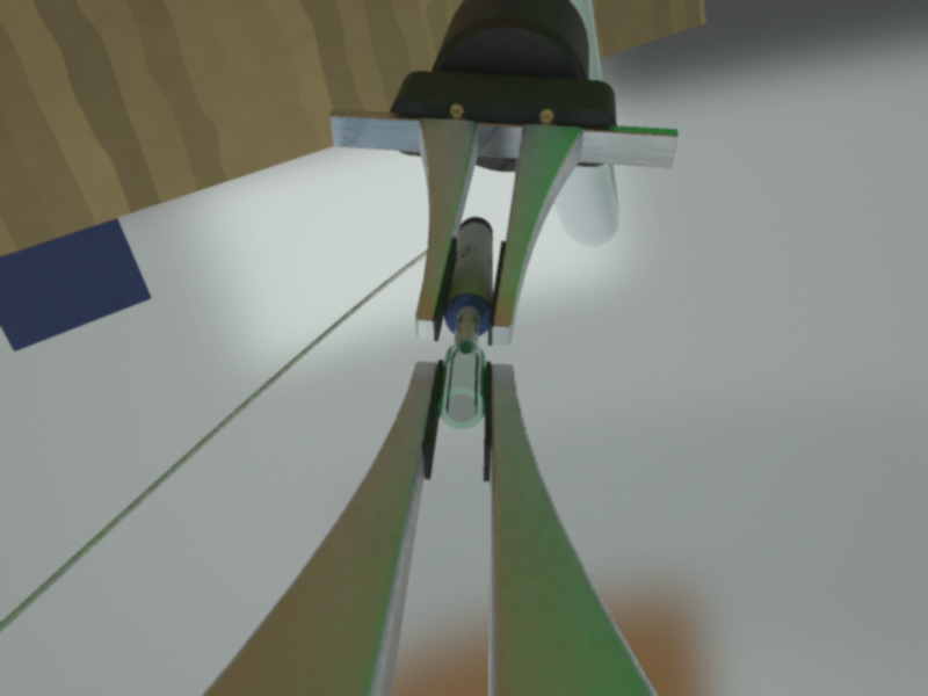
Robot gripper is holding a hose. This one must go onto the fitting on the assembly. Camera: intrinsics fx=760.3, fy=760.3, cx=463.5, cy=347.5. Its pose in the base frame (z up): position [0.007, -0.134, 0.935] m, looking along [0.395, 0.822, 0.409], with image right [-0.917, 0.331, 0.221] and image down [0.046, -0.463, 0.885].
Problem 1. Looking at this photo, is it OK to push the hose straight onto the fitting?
Yes. It's lined up and straight, so guide it straight on.

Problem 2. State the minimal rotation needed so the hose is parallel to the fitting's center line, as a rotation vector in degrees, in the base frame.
[0, 0, 0]

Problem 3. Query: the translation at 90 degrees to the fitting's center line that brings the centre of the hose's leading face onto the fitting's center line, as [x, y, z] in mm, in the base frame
[0.1, -0.1, 0.1]

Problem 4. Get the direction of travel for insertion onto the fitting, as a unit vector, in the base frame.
[0.32, 0.95, 0.05]

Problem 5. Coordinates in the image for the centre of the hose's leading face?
[465, 359]

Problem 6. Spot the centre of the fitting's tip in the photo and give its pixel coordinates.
[465, 348]

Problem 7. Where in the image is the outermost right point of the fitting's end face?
[475, 349]

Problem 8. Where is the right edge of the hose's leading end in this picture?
[485, 361]

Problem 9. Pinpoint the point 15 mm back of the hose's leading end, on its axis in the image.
[463, 385]

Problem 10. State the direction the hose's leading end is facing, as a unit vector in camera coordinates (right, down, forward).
[0.03, -0.38, 0.93]

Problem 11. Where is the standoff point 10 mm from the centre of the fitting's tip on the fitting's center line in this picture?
[464, 364]

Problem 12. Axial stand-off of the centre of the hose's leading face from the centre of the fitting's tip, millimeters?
7.4 mm

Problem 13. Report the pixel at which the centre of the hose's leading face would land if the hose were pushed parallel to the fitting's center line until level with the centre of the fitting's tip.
[466, 348]

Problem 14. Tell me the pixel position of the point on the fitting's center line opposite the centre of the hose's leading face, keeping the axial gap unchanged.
[464, 360]
